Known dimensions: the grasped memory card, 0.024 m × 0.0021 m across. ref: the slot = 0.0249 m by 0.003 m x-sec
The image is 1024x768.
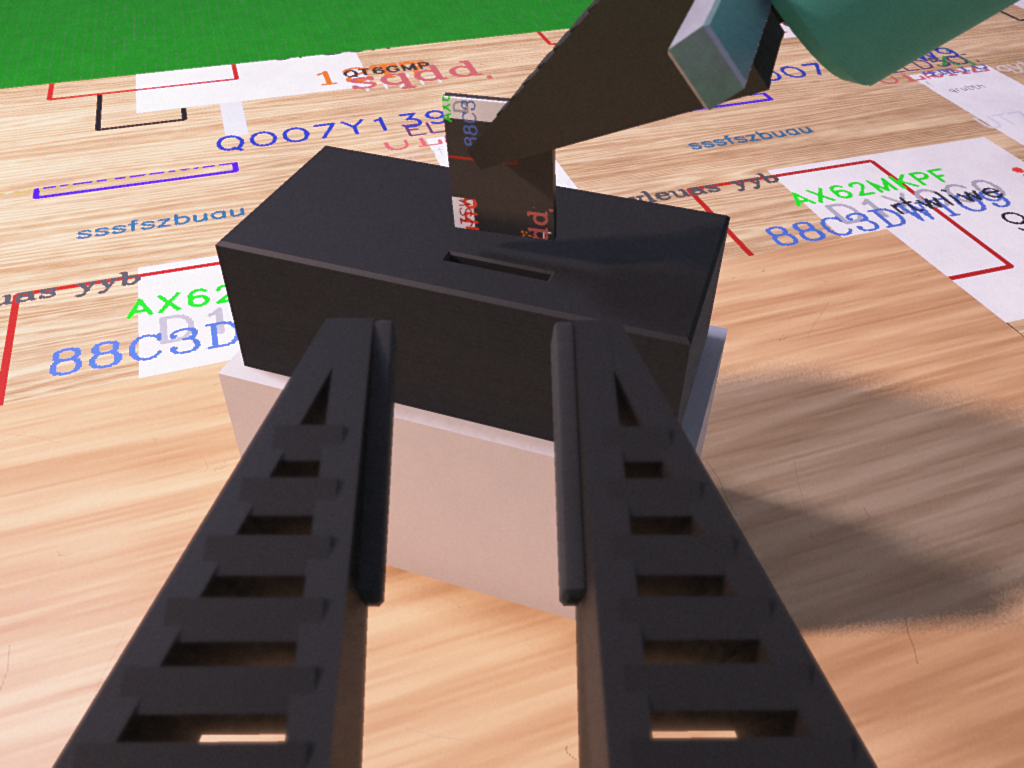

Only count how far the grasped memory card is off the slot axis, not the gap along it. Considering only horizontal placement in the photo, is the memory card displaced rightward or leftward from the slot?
It's displaced rightward.

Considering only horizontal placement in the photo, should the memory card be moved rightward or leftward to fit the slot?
It should be moved leftward.

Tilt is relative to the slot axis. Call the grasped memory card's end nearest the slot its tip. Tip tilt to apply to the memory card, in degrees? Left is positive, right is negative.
+3°

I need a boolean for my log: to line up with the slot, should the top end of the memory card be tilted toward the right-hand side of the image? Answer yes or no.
yes

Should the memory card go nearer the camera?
Yes

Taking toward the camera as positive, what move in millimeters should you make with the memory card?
4.1 mm

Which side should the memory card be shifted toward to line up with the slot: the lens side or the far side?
the lens side
